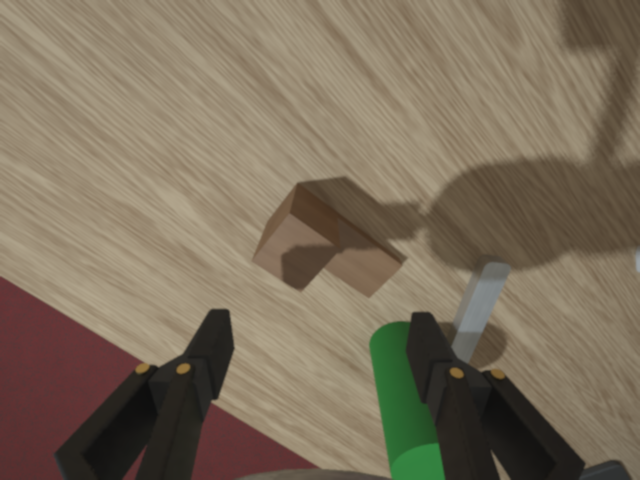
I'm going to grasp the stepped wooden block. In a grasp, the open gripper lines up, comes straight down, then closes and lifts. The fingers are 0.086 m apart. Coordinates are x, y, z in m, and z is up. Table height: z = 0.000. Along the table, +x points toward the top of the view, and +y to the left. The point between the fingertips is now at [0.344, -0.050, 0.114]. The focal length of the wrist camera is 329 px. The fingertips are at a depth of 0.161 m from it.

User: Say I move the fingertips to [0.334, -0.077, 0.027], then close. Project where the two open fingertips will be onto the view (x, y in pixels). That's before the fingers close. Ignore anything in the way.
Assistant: [300, 260] and [416, 261]

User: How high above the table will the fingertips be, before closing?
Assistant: 0.027 m

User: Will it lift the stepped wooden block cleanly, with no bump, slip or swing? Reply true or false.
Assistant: false

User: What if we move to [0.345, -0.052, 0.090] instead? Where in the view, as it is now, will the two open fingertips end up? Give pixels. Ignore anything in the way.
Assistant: [247, 298] and [403, 300]

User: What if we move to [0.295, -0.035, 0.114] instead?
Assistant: [217, 398] and [371, 400]

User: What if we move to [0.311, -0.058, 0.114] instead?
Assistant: [254, 377] and [416, 380]

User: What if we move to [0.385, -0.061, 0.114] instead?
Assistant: [248, 255] and [446, 258]
